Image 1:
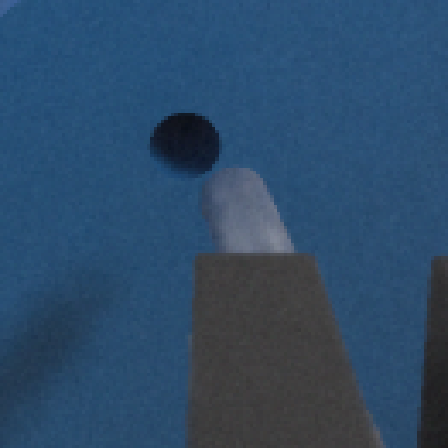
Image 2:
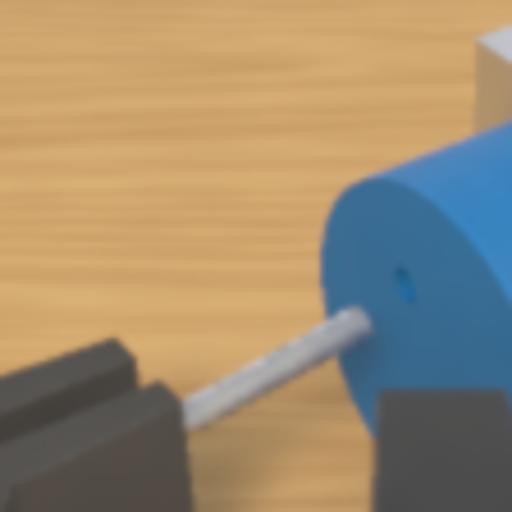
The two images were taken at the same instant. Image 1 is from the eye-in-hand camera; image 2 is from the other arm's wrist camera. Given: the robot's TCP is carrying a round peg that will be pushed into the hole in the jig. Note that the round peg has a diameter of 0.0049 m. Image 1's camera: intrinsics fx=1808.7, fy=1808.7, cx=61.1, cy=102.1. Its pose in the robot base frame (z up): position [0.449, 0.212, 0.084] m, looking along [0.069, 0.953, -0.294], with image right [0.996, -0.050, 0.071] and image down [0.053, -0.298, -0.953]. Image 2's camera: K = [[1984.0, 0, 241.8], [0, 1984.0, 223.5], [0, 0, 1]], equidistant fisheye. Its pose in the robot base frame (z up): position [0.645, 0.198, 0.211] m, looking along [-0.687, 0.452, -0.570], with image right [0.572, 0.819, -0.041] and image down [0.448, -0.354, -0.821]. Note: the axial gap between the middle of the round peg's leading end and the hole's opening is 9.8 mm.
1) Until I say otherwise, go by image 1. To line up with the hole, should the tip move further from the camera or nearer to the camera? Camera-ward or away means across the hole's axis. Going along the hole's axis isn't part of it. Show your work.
Image 1: tip at (233, 198), hole at (185, 146)
Image 2: tip at (360, 322), hole at (405, 285)
Let g be the gap along the axis, d the offset away from image 1's camera, and s the offset to the right in image 1
s ≈ 2.7 mm
In image 1 it looks 4.3 mm out along the axis: 0.32 g + 0.95 d - 0.03 s = 4.3
In image 2 it looks 7.8 mm out along the axis: 0.88 g + 0.2 d - 0.42 s = 7.8
Solving: g = 9.9 mm, d = 1.3 mm
So: nearer

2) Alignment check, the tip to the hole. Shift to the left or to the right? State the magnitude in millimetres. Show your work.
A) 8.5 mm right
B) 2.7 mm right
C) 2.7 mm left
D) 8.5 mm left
Tip at (233, 198), hole at (185, 146)
Gap along the axis ≈ 9.8 mm
Pushed straight in, it lands at (222, 154)
Its miss has a component of 35.1 px to the right
Scale that way ≈ 13.16 px/mm
Offset = 35.1 / 13.16 = 2.7 mm
So: C

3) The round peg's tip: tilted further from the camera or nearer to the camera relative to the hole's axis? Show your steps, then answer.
If it were straight, the round peg would be seen about 21° from end-on
It's seen about 26° from end-on
Its rear end leans 26 - 21 = 5° further from the camera, so its tip points nearer to the camera
So: nearer

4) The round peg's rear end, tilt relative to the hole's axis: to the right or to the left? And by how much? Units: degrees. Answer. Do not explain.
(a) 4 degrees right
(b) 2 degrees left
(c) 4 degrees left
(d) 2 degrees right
a
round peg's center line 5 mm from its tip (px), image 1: (245, 227)
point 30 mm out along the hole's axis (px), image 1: (214, 304)
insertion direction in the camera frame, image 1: [0.01, -0.29, 0.96]
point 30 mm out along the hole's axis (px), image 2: (226, 360)
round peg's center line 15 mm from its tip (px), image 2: (276, 369)
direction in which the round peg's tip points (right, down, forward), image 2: [0.80, -0.41, 0.44]
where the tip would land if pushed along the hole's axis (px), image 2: (417, 298)

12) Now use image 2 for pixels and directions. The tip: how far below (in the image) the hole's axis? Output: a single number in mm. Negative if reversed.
2.3

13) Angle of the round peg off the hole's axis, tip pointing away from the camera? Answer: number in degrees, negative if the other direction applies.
1

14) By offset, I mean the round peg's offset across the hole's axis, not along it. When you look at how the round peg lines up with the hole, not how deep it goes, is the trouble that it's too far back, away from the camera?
No
